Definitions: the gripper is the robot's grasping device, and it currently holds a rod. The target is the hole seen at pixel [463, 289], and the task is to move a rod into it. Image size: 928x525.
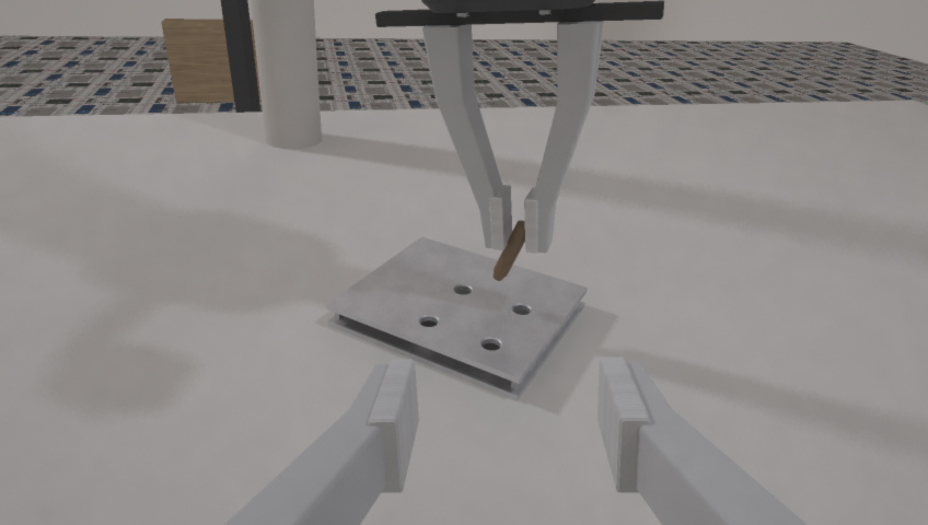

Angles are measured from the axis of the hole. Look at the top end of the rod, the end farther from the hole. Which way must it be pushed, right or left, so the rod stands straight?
Left
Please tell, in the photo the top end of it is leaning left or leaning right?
right
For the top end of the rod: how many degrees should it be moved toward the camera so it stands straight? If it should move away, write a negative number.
-5°
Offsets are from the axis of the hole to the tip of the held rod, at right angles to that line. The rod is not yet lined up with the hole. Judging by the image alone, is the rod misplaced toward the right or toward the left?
Toward the right
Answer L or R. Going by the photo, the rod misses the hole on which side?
R
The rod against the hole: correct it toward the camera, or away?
away
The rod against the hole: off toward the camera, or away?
toward the camera
